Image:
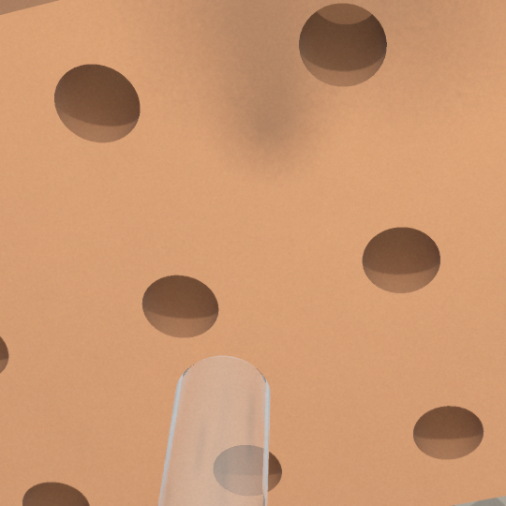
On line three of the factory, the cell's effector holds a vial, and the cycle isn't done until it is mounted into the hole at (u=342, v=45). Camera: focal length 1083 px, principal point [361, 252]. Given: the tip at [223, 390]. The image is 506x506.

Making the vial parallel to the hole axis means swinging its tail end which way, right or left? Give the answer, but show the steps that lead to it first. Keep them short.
Tip at [223, 390]
10 mm back along its center line: [218, 447]
If it were straight, that would be at [213, 449]
The difference has a component of 4.8 px right
At about 9.36 px/mm, that's 4.8 / 9.36 = 0.5 mm
Its tail end leans asin(0.5 / 10) = 3° that way, so its tip points left
So: left
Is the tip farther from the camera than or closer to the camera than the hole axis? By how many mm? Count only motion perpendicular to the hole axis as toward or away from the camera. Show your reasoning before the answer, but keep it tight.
Tip at [223, 390], hole at [342, 45]
Gap along the axis ≈ 35.7 mm
Pushed straight in, it lands at [251, 232]
Its miss has a component of 196.2 px farther from the camera
Scale that way ≈ 6.6 px/mm
Offset = 196.2 / 6.6 = 29.7 mm
So: 29.7 mm farther
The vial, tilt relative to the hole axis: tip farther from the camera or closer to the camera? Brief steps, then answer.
Tip at [223, 390]
10 mm back along its center line: [218, 447]
If it were straight, that would be at [213, 449]
The difference has a component of 2.1 px closer to the camera
At about 6.99 px/mm, that's 2.1 / 6.99 = 0.3 mm
Its tail end leans asin(0.3 / 10) = 2° that way, so its tip points farther from the camera
So: farther
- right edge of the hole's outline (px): [386, 51]
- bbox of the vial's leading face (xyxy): [181, 356, 265, 422]
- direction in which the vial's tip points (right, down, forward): [-0.05, -0.51, 0.86]
